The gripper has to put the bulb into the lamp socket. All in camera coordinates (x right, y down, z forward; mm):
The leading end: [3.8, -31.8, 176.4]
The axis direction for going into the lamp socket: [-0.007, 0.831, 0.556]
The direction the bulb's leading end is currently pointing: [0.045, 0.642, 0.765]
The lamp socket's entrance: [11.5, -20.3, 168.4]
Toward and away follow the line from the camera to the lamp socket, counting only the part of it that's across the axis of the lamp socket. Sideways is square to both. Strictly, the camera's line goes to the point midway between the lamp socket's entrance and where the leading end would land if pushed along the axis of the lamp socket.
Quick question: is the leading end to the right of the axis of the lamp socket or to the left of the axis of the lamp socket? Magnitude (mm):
8.4 mm left
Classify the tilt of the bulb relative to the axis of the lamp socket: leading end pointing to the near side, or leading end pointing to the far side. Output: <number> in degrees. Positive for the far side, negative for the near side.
16
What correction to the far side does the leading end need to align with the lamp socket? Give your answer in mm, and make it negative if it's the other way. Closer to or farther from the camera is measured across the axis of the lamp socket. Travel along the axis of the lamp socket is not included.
-12.7
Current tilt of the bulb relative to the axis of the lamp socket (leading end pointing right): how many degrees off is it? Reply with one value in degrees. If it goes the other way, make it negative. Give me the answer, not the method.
2
